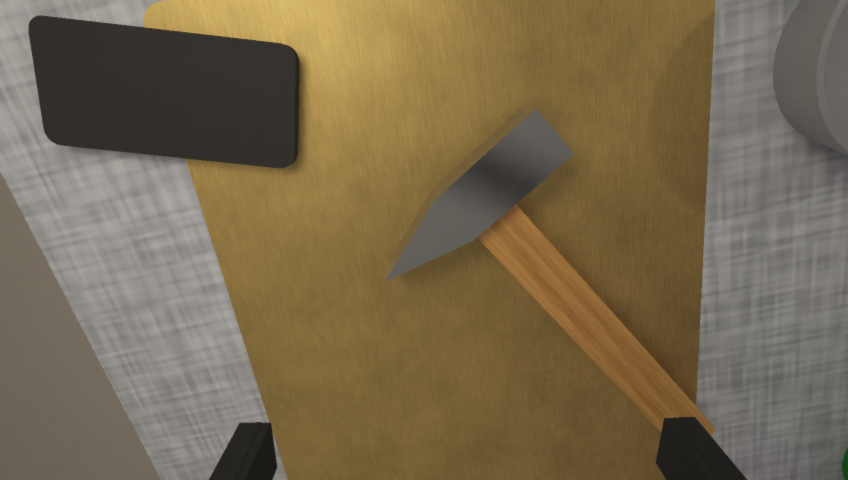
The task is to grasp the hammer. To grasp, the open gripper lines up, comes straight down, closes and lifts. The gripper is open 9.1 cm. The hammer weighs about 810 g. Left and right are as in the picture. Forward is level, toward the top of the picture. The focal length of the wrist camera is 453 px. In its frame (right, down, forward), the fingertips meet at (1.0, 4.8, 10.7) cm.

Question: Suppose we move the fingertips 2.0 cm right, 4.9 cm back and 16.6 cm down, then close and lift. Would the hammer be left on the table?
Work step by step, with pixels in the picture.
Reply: Open fingertips: (397, 307) and (544, 305)
Their height above the table: 1.3 cm
Way in: a finger hits the hammer at (548, 313).
Answer: Yes.

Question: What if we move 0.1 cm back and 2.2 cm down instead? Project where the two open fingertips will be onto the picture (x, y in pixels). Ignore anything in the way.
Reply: (298, 389) and (620, 385)

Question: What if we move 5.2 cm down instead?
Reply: (321, 331) and (584, 328)

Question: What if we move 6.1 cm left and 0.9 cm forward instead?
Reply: (4, 414) and (400, 410)
